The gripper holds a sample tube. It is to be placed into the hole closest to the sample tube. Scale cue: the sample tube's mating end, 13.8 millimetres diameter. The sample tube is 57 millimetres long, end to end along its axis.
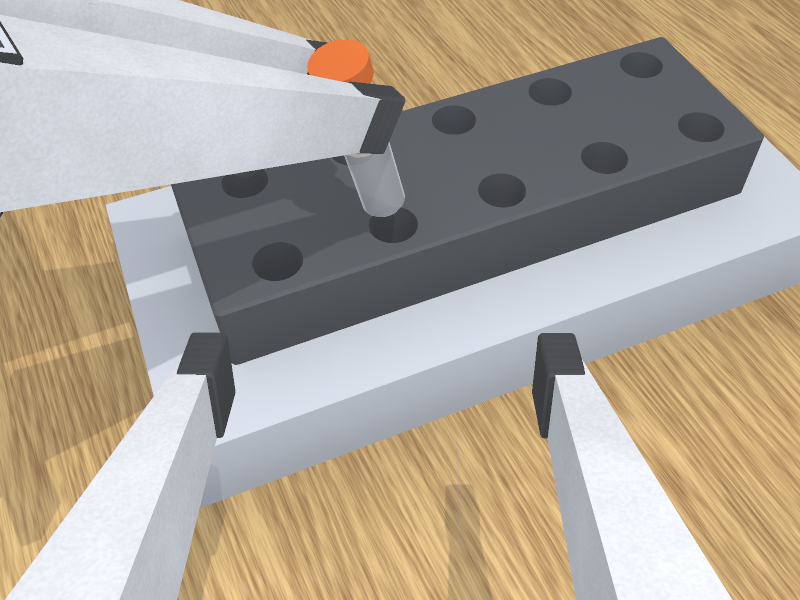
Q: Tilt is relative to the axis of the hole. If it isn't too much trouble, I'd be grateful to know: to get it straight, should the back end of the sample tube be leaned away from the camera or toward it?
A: Away
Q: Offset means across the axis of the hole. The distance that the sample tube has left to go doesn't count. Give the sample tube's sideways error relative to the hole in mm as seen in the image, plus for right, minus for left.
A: -2.5 mm
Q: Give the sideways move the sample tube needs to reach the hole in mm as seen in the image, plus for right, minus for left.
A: +2.5 mm
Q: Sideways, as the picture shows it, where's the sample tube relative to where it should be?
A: Too far left
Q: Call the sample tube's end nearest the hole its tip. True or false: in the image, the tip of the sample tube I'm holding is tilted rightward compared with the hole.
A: True
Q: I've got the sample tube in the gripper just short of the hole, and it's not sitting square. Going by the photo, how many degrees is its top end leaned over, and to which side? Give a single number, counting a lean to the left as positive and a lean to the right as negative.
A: 10°
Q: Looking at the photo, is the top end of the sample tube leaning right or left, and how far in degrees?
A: Left, 10°
